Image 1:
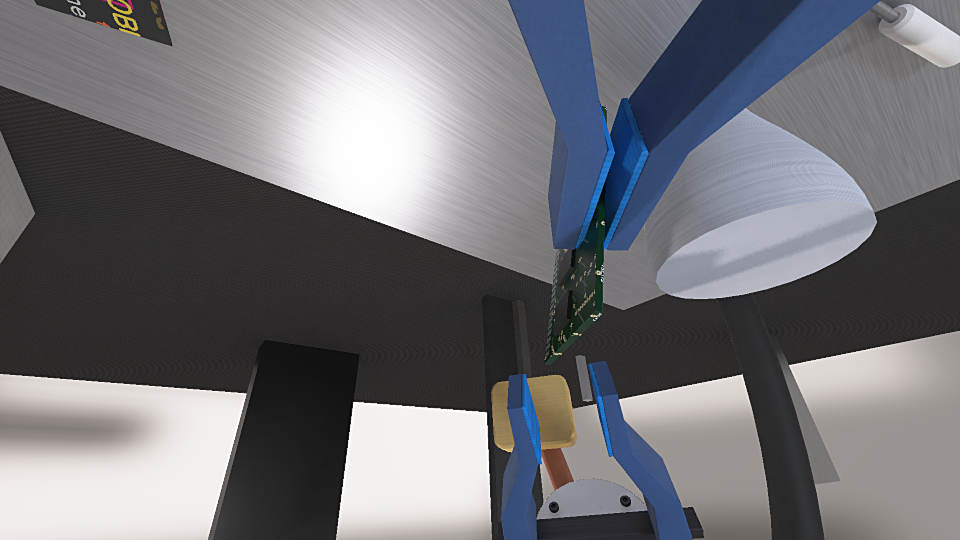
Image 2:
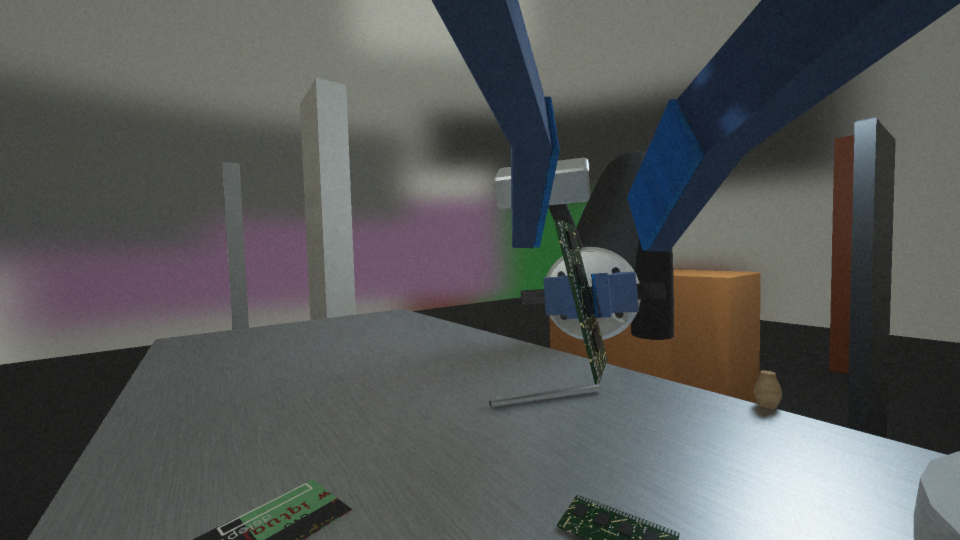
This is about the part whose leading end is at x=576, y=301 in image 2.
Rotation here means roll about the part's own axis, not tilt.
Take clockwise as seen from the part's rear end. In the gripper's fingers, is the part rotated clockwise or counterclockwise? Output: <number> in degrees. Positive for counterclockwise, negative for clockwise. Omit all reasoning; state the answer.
-9
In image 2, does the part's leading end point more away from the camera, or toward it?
Toward
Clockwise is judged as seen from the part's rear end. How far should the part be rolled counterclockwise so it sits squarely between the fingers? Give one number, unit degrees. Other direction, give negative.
9
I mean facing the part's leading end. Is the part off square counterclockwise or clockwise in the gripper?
Counterclockwise
